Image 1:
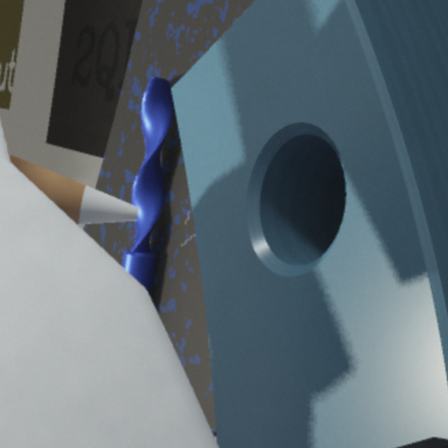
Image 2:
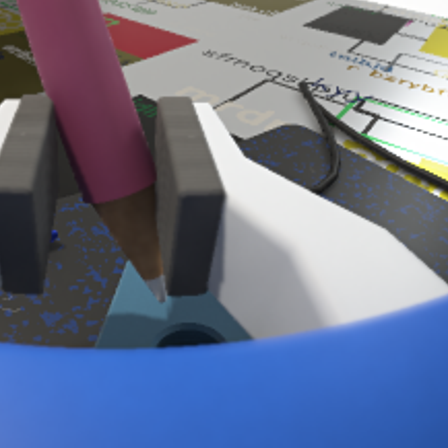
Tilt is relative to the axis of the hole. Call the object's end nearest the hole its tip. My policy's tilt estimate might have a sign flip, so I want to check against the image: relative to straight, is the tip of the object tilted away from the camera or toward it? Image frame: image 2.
The tip is tilted toward the camera.

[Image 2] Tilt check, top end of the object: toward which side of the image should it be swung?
Right

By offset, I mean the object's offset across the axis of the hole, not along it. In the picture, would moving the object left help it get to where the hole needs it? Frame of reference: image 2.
No
